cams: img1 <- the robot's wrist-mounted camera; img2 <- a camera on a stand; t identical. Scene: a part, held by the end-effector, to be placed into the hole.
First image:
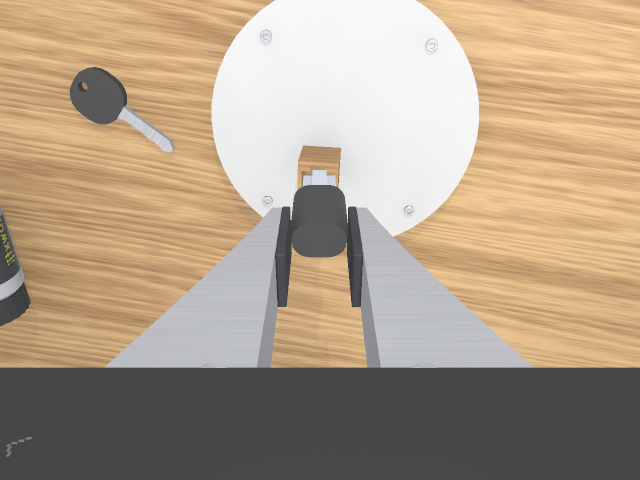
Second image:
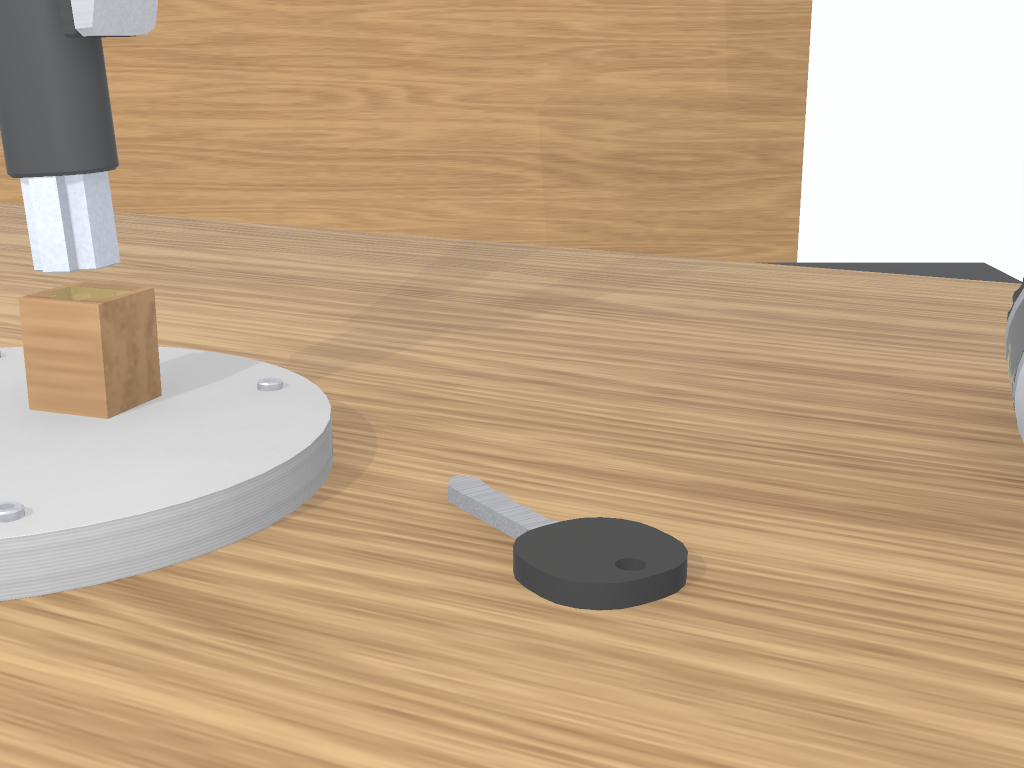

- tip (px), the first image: (319, 183)
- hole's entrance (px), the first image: (317, 180)
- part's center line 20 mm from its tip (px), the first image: (319, 206)
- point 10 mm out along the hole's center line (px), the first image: (315, 191)
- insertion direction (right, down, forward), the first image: [0.08, -0.48, 0.88]
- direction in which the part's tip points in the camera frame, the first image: [0.00, -0.48, 0.88]
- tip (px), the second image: (77, 267)
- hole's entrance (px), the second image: (87, 292)
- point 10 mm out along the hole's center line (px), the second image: (82, 230)
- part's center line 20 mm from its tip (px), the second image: (59, 141)
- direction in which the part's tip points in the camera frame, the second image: [0.07, 0.97, 0.24]
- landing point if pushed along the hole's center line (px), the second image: (80, 292)
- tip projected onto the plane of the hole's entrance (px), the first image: (320, 179)
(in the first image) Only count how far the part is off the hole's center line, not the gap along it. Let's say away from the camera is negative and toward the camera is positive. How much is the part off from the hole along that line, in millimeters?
+0.8 mm
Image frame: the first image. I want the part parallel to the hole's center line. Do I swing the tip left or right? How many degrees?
4° right
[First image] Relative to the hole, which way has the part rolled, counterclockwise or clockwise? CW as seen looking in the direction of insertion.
counterclockwise
